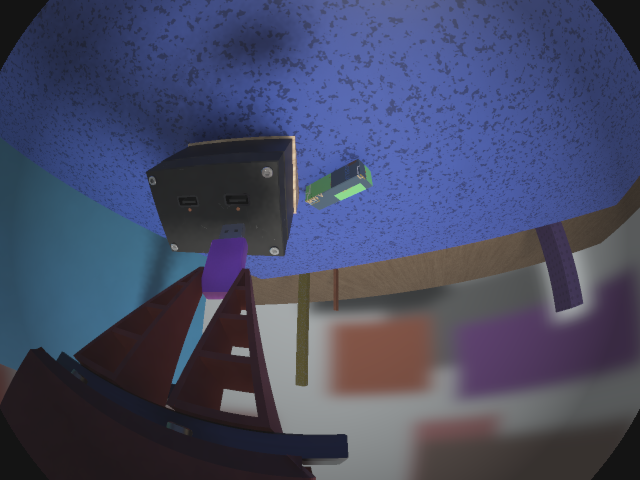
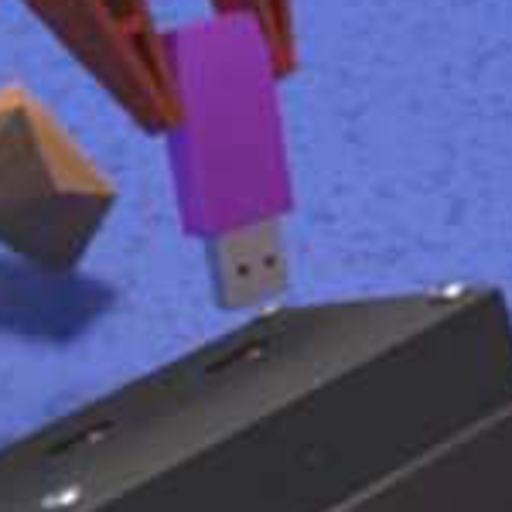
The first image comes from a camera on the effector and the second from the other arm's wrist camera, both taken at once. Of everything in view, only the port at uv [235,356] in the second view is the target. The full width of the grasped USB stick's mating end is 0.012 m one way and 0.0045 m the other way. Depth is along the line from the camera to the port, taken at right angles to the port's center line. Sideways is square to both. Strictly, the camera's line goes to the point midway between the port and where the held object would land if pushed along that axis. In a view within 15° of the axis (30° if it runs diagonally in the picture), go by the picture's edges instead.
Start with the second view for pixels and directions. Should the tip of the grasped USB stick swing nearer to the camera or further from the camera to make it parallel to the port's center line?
Nearer
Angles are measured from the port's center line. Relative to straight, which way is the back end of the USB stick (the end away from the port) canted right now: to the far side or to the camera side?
Camera side
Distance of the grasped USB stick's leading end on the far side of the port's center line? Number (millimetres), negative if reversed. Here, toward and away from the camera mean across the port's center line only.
-10
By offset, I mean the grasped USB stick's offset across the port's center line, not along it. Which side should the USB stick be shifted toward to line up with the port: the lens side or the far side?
the far side
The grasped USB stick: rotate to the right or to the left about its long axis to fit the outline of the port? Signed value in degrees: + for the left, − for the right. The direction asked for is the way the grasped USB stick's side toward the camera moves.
2
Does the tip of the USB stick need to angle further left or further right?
Further right
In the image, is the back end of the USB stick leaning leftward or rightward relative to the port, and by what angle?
Rightward, 10°
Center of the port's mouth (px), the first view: [236, 199]
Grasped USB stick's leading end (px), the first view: [234, 226]
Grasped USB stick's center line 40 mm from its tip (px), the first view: [219, 292]
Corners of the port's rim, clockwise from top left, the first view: [225, 195], [247, 195], [248, 204], [226, 204]
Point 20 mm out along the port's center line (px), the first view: [223, 218]
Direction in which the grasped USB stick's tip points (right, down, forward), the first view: [-0.10, -0.71, 0.70]
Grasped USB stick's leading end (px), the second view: [253, 300]
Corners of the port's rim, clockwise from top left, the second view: [196, 372], [256, 341], [274, 339], [214, 371]
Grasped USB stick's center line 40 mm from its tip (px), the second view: [206, 34]
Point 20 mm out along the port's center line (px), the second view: [191, 238]
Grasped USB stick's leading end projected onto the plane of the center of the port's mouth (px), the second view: [273, 354]
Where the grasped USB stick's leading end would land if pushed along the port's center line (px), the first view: [239, 218]
